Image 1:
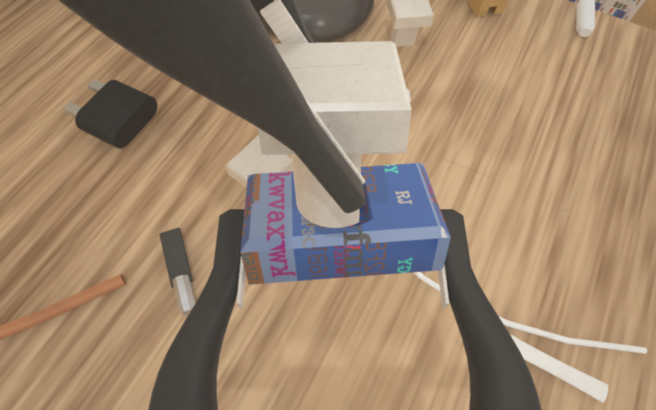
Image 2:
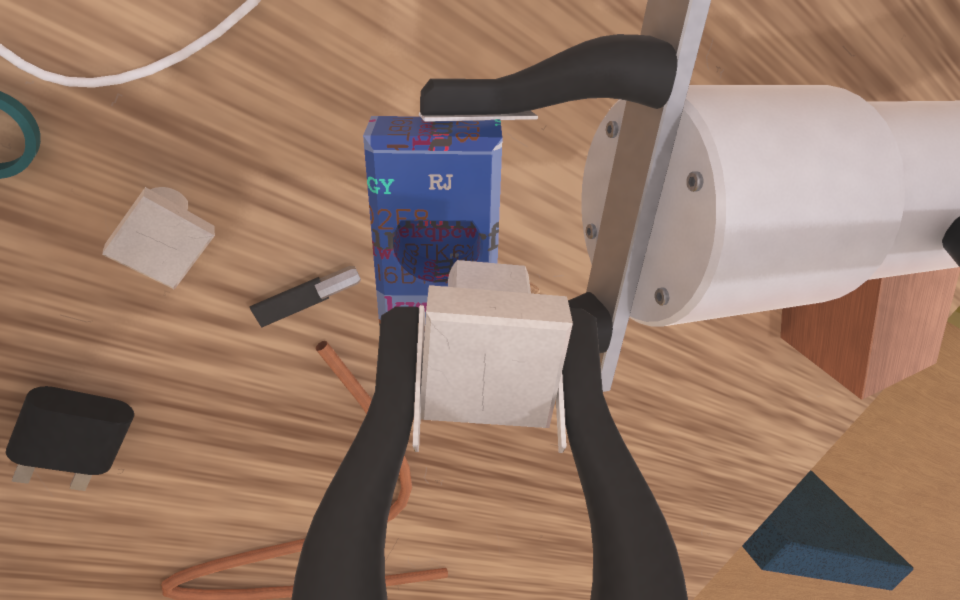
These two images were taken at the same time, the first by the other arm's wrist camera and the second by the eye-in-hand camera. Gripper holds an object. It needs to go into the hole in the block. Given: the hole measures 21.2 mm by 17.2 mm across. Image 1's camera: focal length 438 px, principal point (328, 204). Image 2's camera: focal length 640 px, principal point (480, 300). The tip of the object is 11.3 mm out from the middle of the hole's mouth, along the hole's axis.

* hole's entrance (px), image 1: (343, 198)
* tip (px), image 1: (335, 199)
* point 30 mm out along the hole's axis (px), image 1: (342, 102)
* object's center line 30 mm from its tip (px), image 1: (333, 84)
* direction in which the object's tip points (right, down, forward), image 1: [0.03, 0.73, 0.69]
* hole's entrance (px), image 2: (436, 246)
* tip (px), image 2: (488, 282)
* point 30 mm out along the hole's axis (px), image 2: (429, 318)
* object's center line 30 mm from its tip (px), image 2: (491, 366)
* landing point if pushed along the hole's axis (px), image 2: (487, 258)
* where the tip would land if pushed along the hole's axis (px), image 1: (336, 231)
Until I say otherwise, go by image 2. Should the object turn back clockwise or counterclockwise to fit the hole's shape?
counterclockwise
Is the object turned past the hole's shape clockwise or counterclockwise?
clockwise
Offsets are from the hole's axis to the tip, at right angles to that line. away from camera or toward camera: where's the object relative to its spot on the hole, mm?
away from camera, 2.7 mm
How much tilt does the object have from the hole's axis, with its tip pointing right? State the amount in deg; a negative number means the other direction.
0
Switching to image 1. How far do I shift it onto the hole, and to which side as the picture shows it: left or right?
2.0 mm to the right
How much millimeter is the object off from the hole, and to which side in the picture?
2.0 mm to the left
